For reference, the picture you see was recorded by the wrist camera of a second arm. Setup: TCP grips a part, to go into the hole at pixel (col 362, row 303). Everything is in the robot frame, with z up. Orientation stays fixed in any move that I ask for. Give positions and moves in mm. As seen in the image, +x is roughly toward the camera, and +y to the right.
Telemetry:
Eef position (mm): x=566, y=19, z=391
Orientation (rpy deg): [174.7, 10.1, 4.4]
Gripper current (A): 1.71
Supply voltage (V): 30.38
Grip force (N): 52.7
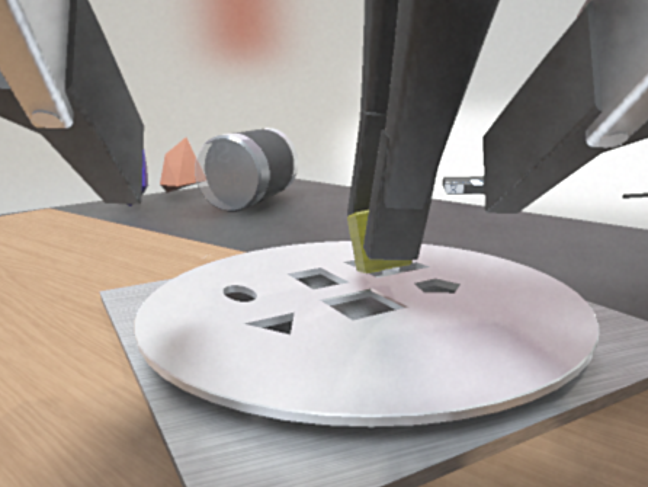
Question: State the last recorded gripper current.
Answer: 1.71 A

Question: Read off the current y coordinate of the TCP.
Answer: 19
